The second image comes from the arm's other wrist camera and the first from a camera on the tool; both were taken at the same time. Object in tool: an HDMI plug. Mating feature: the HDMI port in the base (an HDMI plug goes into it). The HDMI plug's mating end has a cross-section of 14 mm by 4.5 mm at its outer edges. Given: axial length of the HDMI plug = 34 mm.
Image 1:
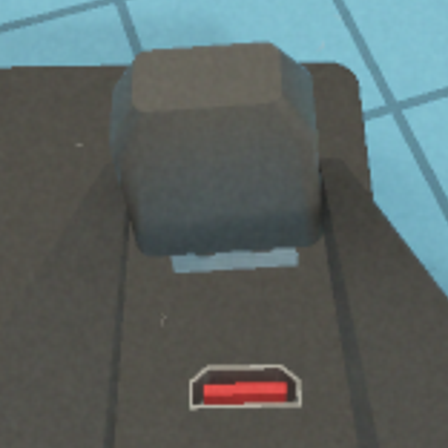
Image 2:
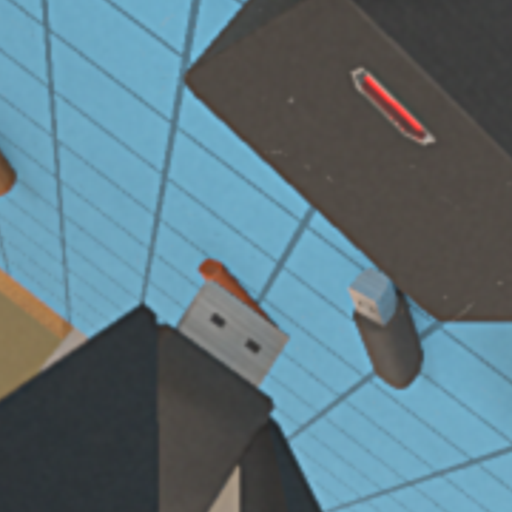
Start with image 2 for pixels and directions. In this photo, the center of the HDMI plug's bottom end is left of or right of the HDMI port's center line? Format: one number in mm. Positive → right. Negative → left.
1.6
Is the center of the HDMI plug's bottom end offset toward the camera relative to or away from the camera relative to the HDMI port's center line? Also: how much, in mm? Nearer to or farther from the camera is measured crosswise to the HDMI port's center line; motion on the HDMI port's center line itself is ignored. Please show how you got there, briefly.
Image 2: tip at (246, 308), HDMI port at (390, 107)
Image 1: tip at (235, 251), HDMI port at (244, 386)
Let g be the gap along the axis, d the offset away from image 2's camera, and s the offset to the right in image 2
s ≈ 1.6 mm
In image 2 it looks 33.7 mm out along the axis: 0.91 g + 0.42 d = 33.7
In image 1 it looks 14.2 mm out along the axis: 0.39 g + 0.87 d - 0.31 s = 14.2
Solving: g = 36.9 mm, d = 0.4 mm
Final answer: away, 0.4 mm
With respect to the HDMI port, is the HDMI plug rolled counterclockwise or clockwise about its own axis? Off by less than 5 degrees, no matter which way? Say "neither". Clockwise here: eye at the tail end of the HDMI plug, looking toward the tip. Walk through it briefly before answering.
Across its tip, its midline runs from (207, 279) to (284, 336)
Matched to the HDMI port, that would run from (207, 279) to (284, 336)
So it's rolled about 0°
Final answer: neither
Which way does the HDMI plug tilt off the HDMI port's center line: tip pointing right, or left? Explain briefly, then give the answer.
Tip at (246, 308)
20 mm back along its center line: (168, 428)
If it were straight, that would be at (157, 420)
The difference has a component of 13.4 px right
At about 7.38 px/mm, that's 13.4 / 7.38 = 1.8 mm
Its tail end leans asin(1.8 / 20) = 5° that way, so its tip points left
Final answer: left
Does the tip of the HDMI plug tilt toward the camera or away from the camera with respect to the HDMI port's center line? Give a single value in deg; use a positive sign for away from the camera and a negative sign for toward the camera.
-1
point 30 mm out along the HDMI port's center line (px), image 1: (249, 280)
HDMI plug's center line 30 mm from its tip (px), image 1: (210, 102)
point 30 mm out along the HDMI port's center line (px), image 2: (267, 263)
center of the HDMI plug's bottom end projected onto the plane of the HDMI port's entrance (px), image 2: (398, 115)
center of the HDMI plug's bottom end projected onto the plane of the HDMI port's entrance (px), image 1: (232, 385)
